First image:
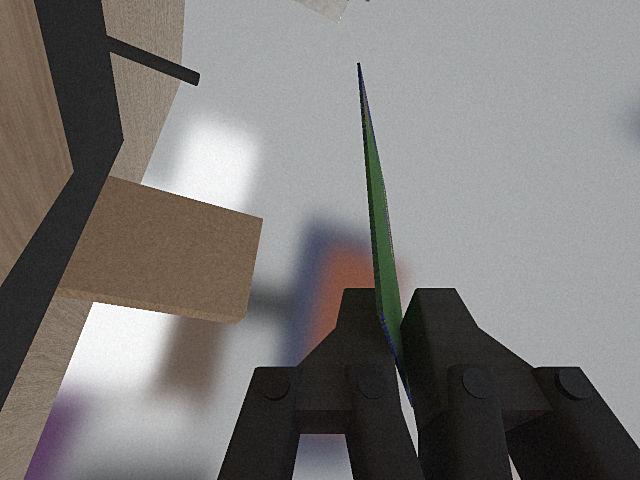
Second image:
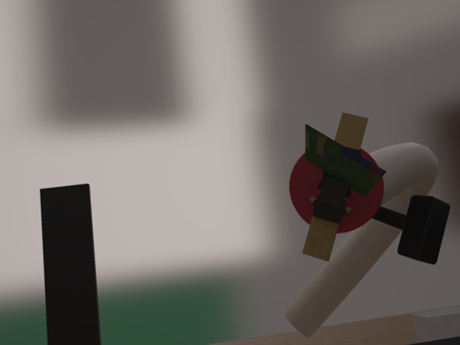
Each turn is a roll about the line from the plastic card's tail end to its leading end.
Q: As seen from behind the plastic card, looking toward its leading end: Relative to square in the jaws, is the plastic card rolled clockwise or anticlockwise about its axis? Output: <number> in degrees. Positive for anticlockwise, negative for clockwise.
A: +17
